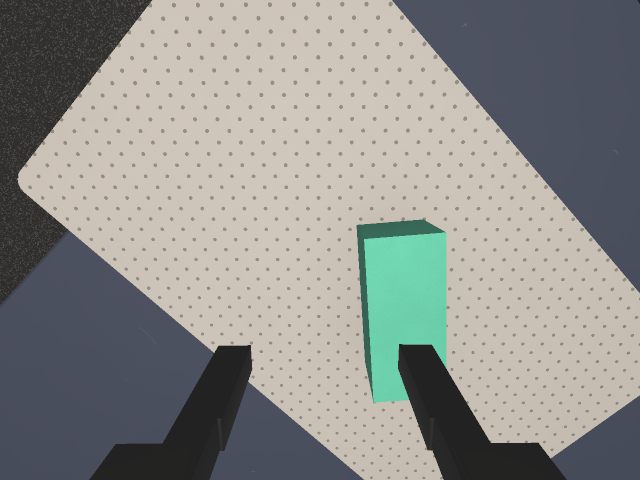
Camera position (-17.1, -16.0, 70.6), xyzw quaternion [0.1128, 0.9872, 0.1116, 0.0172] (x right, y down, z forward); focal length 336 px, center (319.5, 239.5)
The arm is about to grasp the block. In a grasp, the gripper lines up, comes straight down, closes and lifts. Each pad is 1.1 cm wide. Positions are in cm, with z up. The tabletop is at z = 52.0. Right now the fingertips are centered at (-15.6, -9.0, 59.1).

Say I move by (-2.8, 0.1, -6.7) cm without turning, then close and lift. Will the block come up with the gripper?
No

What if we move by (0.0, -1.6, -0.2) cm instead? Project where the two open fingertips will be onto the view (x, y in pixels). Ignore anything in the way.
(241, 317) and (389, 316)

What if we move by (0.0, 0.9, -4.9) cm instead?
(275, 320) and (381, 319)

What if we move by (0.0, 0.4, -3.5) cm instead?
(268, 323) and (383, 322)
